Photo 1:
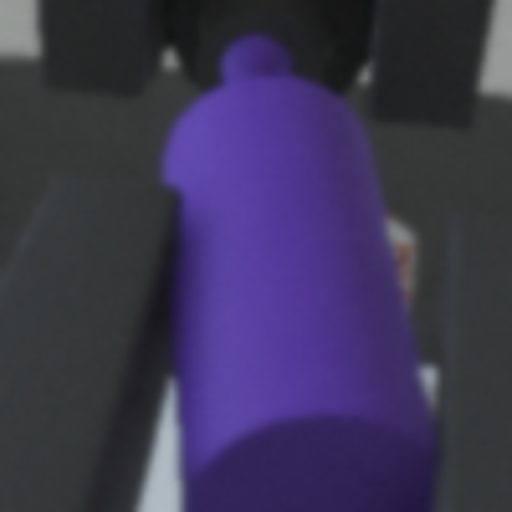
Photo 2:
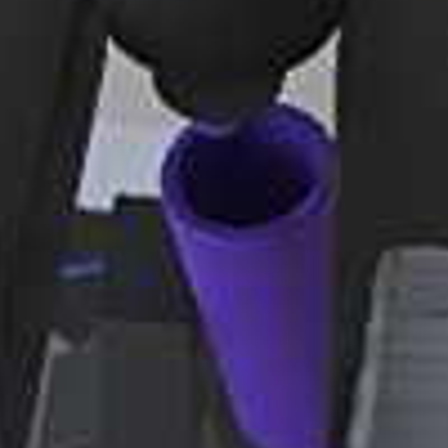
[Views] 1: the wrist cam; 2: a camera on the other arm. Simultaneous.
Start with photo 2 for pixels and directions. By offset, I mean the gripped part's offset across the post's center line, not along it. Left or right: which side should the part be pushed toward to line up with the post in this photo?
left
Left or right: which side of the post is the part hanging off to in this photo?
right
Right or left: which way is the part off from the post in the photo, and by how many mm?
Right, 3 mm
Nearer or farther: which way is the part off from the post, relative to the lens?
Farther
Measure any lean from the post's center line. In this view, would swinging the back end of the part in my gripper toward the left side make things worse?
No
